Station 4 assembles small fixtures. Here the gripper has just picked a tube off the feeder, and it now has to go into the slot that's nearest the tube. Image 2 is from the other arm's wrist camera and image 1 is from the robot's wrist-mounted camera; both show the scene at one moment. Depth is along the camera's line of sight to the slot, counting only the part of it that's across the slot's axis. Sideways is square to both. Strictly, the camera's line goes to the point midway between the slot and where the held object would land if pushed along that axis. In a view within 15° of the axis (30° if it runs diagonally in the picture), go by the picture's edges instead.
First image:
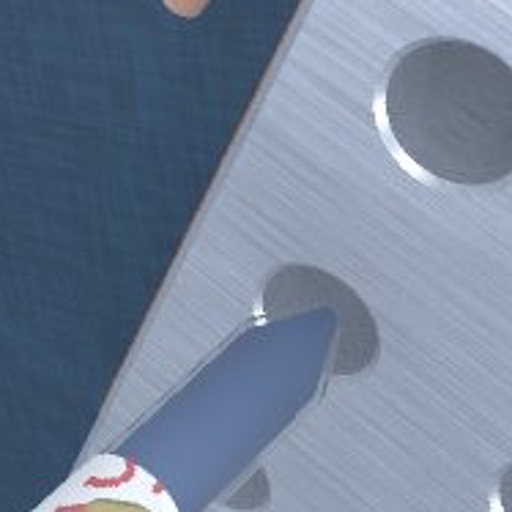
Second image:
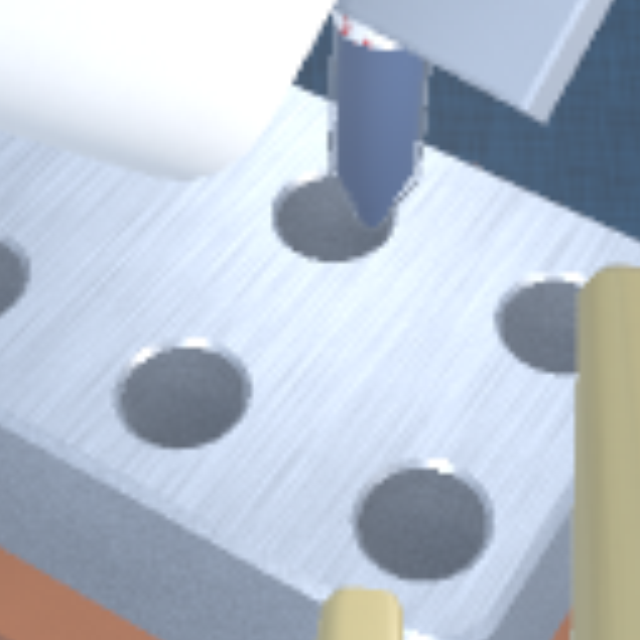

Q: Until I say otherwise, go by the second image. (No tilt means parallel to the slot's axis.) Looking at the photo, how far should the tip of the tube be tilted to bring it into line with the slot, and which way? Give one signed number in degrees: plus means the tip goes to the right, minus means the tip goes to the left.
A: 2°
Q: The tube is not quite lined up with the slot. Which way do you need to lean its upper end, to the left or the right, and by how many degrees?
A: To the left, 2°
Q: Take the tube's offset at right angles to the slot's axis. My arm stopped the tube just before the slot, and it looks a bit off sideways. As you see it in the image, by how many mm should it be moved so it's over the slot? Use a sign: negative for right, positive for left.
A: +5 mm
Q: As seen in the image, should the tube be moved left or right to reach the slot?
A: Left
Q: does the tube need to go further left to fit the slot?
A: yes
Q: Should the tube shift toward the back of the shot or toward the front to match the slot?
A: Toward the back
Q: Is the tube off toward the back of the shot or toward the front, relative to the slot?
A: Toward the front
